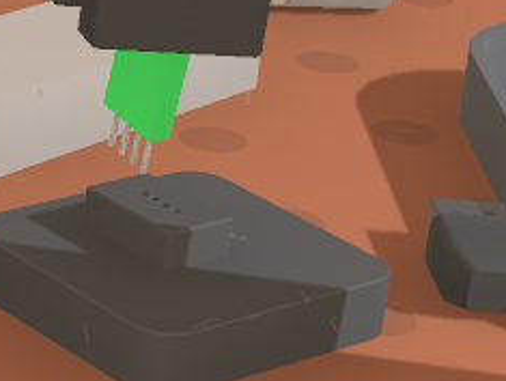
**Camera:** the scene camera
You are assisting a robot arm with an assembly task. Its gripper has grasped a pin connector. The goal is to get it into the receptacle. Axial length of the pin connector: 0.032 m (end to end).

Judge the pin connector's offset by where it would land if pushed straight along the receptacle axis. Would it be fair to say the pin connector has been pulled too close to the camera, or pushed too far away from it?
pulled
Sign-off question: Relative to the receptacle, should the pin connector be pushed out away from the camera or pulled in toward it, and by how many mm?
Out away from the camera, 6 mm
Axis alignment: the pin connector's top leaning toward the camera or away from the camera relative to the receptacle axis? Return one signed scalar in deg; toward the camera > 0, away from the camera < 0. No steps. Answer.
9.2
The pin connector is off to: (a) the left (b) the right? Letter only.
a
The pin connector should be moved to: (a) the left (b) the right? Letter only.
b
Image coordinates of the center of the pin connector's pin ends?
(126, 157)
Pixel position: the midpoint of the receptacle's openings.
(159, 201)
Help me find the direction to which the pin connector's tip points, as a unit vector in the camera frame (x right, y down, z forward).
[-0.21, 0.76, 0.61]
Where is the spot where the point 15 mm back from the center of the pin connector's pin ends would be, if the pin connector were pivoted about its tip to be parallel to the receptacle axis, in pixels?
(135, 59)
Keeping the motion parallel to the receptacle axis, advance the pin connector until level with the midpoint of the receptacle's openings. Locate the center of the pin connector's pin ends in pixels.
(121, 213)
